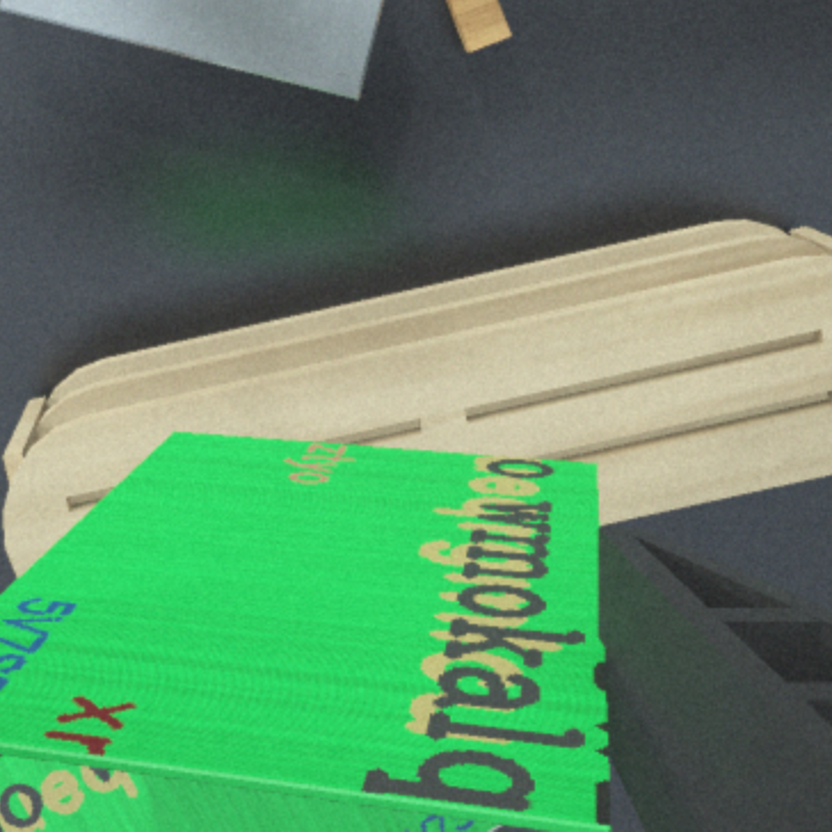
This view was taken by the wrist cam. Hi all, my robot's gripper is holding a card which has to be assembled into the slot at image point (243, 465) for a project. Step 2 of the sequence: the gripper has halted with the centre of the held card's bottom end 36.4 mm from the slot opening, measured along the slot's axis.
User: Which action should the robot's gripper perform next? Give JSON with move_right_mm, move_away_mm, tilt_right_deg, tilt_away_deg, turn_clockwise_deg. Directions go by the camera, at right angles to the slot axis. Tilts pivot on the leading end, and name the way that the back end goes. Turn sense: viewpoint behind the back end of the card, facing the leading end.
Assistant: {"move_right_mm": -18.8, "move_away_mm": 11.0, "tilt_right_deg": 13, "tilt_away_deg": 5, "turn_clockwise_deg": -13}
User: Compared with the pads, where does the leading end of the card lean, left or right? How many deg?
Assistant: right, 15°
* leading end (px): (378, 449)
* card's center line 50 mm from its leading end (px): (305, 592)
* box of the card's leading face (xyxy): [184, 431, 585, 469]
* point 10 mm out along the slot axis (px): (244, 488)
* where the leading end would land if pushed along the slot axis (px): (352, 374)
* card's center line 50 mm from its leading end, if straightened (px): (436, 620)
